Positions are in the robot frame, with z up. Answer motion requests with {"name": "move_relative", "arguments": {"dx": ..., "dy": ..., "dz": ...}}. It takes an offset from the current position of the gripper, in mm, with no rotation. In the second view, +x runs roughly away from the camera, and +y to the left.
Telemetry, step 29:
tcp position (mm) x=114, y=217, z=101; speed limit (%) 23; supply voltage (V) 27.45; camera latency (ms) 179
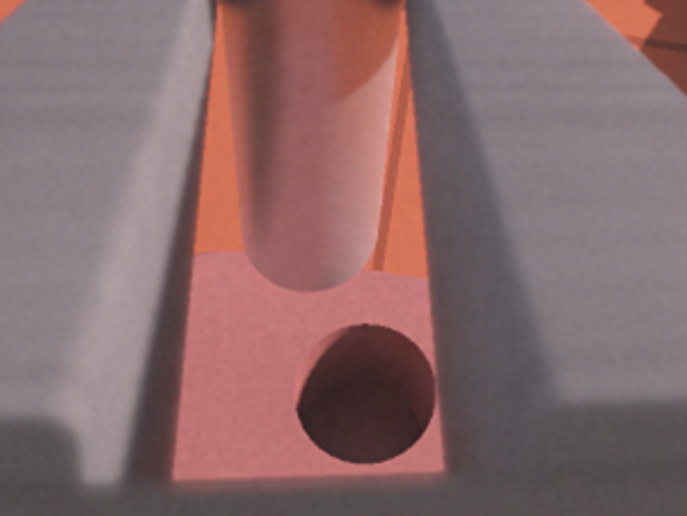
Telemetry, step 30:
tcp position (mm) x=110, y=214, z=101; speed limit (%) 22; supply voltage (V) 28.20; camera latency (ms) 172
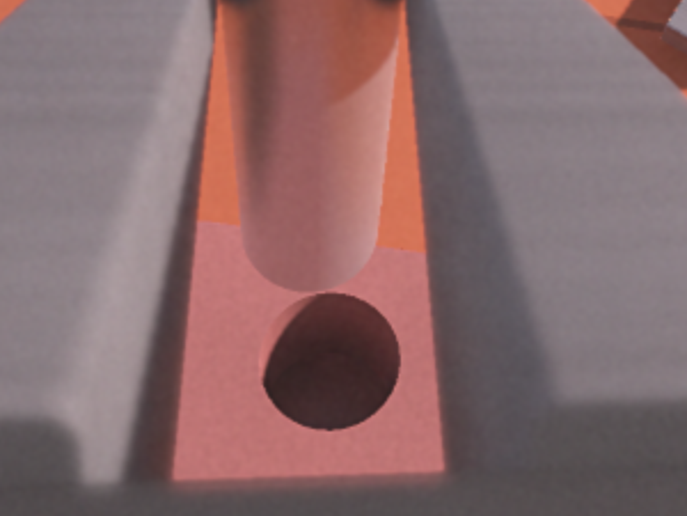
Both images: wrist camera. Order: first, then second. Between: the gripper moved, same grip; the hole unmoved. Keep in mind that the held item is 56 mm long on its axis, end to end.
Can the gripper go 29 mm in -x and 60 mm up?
{"name": "move_relative", "arguments": {"dx": -29, "dy": 0, "dz": 60}}
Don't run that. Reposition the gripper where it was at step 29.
{"name": "move_relative", "arguments": {"dx": 4, "dy": 3, "dz": 0}}
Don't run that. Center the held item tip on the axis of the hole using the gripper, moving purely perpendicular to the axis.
{"name": "move_relative", "arguments": {"dx": -4, "dy": -2, "dz": 0}}
